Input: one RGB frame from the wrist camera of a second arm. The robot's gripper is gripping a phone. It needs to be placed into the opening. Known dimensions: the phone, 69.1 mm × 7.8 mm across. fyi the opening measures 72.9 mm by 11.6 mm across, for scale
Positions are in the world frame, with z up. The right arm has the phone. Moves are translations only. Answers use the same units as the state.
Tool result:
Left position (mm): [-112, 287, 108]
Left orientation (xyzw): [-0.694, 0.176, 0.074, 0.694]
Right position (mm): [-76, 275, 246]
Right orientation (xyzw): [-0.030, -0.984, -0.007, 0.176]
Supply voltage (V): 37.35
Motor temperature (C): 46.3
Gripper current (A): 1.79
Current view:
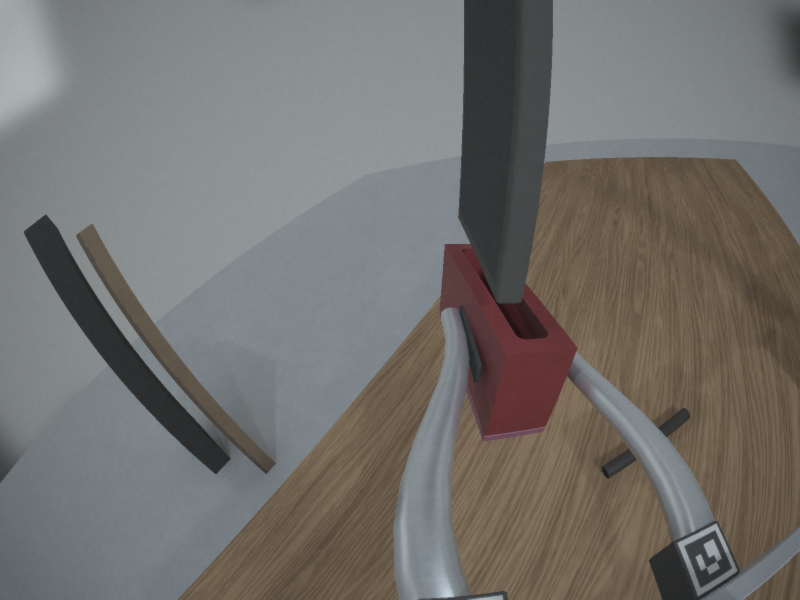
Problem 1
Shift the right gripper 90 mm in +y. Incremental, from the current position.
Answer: [0, 90, 0]
